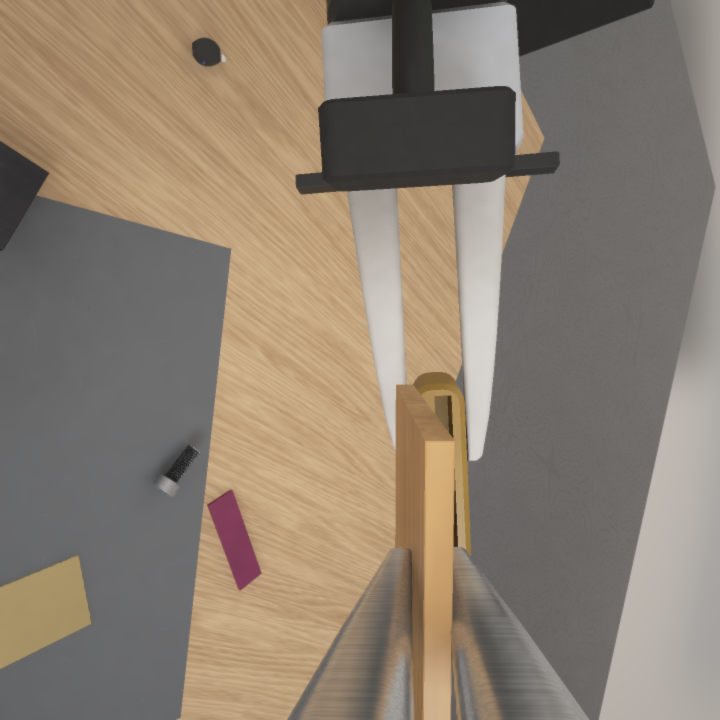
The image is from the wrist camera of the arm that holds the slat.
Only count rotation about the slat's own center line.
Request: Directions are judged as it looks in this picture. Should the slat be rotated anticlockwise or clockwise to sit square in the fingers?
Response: Anticlockwise
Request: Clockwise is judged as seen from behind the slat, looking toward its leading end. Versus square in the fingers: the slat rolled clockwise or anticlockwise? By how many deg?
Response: Clockwise, 3°
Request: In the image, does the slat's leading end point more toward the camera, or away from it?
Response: Away
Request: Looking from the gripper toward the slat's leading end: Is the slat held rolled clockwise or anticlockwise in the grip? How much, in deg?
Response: Clockwise, 3°
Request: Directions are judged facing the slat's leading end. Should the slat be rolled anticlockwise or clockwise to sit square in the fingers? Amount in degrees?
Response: Clockwise, 3°
